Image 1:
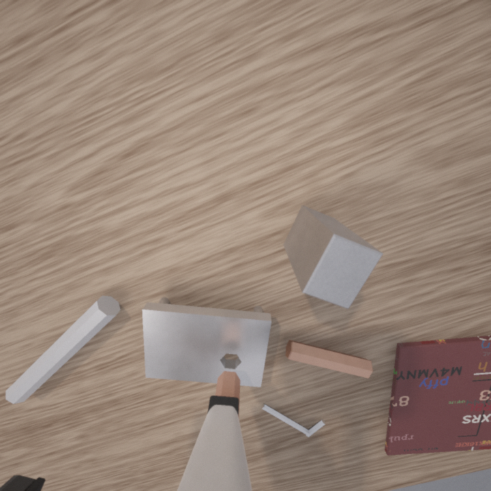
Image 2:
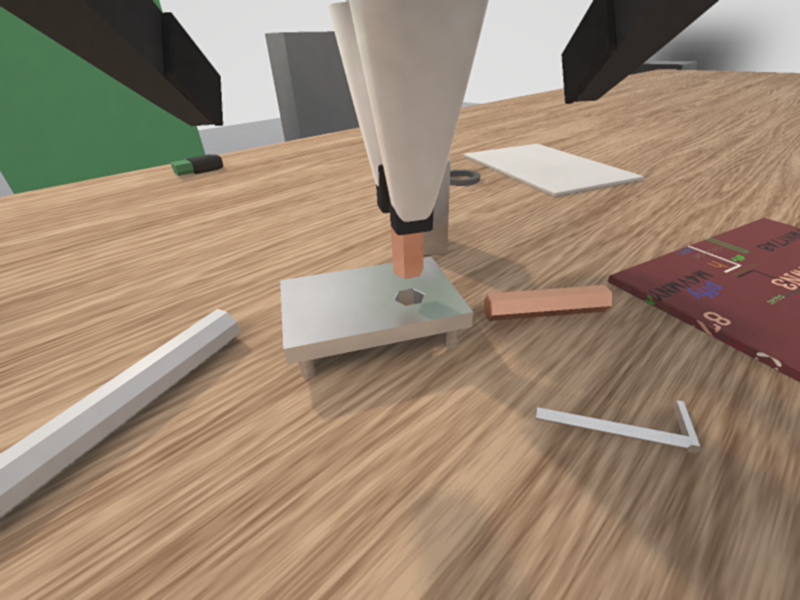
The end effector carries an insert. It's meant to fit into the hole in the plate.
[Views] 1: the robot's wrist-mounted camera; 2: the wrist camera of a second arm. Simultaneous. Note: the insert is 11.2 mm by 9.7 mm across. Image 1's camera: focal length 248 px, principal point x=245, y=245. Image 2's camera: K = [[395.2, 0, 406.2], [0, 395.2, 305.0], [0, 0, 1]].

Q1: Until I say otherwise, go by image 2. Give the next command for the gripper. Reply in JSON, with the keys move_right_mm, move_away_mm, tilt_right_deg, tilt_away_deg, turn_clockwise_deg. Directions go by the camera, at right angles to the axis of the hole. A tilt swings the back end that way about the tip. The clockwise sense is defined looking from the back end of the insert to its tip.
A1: {"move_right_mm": 0.1, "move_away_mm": -0.1, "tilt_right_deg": 0, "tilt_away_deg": 0, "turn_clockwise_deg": 0}
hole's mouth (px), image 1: x=230, y=361
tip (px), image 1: x=229, y=378
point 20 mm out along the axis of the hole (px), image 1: x=227, y=395
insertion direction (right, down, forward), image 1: [0.01, -0.34, 0.94]
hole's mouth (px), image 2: x=409, y=296
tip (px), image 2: x=408, y=271
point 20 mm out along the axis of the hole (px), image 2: x=408, y=247
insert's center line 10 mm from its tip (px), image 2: x=407, y=246
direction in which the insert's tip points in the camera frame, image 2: [0.03, 0.82, 0.57]
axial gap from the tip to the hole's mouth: 1.05 cm
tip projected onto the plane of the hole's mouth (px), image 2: x=409, y=296
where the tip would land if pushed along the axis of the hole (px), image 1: x=230, y=361
